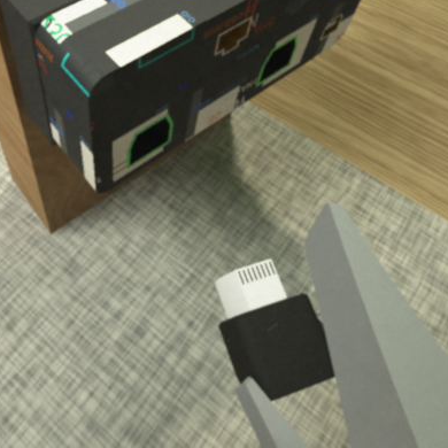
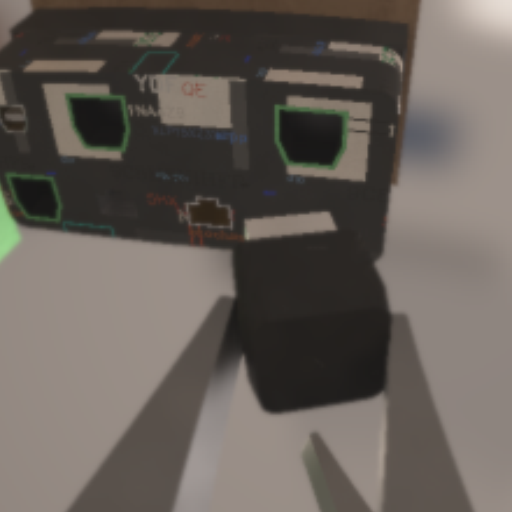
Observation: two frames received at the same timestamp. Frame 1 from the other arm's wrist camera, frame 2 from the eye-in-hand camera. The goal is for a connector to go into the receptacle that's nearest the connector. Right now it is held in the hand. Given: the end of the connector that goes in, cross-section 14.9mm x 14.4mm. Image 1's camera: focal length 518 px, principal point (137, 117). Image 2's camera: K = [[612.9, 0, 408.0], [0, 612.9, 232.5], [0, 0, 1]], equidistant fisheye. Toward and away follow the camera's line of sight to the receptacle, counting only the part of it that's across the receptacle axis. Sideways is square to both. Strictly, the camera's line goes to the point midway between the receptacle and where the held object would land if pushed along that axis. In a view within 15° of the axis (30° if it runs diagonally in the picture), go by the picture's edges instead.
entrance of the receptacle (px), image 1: (150, 139)
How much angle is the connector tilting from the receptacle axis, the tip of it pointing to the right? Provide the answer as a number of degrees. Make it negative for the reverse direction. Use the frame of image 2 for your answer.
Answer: -16
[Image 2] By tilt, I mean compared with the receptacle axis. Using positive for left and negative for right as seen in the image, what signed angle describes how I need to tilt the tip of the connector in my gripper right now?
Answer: -16°
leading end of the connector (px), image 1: (245, 269)
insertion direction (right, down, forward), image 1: [-0.60, -0.65, 0.46]
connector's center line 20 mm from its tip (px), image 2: (309, 318)
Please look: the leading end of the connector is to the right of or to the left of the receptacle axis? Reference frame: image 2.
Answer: right
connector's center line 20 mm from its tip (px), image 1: (275, 345)
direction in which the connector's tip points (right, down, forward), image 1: [-0.30, -0.86, 0.41]
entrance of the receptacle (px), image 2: (310, 138)
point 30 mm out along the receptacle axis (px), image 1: (215, 211)
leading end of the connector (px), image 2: (287, 249)
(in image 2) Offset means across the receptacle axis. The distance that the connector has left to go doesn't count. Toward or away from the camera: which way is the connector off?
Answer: Toward the camera
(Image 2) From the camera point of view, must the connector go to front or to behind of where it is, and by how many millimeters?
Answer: To behind, 6.5 mm
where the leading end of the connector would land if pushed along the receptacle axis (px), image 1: (142, 154)
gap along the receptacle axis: 46.2 mm
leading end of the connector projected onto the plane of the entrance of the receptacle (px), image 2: (322, 118)
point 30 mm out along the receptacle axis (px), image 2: (289, 216)
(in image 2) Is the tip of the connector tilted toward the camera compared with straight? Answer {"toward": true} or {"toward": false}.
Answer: {"toward": false}
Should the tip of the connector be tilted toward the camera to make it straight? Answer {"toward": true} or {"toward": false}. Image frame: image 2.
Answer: {"toward": true}
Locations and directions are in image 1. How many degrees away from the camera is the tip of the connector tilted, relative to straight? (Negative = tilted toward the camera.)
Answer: -2°
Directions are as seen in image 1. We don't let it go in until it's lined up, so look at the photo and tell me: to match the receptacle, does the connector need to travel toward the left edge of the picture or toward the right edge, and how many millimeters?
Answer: Toward the right edge, 4.8 mm
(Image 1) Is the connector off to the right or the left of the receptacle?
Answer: It's off to the left.
